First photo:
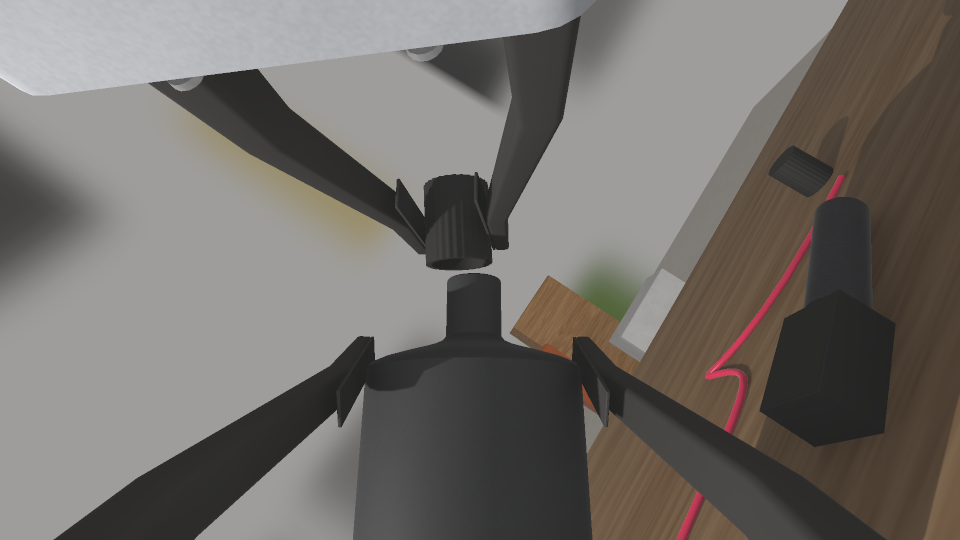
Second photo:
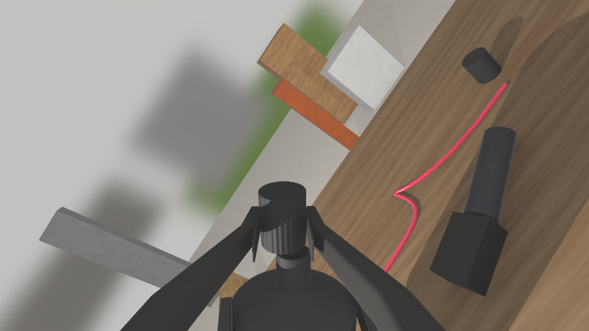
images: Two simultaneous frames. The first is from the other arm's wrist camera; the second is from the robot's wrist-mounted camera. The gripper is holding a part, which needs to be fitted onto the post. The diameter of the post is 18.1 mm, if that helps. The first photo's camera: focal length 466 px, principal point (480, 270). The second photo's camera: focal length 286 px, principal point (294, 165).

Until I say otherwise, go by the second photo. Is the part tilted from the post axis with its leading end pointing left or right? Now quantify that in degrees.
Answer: right, 1°
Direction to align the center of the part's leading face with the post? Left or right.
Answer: right
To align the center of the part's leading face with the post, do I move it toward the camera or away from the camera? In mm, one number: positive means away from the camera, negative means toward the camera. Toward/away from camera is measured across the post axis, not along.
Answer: 1
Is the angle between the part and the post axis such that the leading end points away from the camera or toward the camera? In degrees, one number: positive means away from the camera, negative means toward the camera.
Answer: 8
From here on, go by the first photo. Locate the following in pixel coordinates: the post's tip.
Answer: (474, 280)
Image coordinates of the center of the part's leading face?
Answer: (459, 264)
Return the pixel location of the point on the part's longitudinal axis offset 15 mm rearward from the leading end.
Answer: (457, 222)
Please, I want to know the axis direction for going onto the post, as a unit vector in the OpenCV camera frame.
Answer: [0.00, 0.95, -0.31]
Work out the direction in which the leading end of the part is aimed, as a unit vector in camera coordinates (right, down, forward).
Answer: [0.05, 0.98, -0.19]
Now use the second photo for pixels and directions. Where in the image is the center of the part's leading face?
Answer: (283, 240)
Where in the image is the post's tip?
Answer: (293, 250)
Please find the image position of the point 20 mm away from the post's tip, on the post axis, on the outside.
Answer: (293, 214)
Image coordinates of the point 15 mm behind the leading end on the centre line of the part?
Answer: (282, 214)
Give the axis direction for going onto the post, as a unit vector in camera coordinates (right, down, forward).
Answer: [-0.01, 0.98, 0.20]
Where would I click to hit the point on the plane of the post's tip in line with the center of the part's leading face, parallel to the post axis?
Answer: (283, 251)
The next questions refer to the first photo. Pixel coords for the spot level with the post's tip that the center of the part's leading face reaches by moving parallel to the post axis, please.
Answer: (459, 281)
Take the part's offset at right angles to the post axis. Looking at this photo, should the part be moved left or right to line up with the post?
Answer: It should be moved right.
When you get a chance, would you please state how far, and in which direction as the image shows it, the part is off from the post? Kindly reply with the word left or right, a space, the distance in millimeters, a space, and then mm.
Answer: left 5 mm
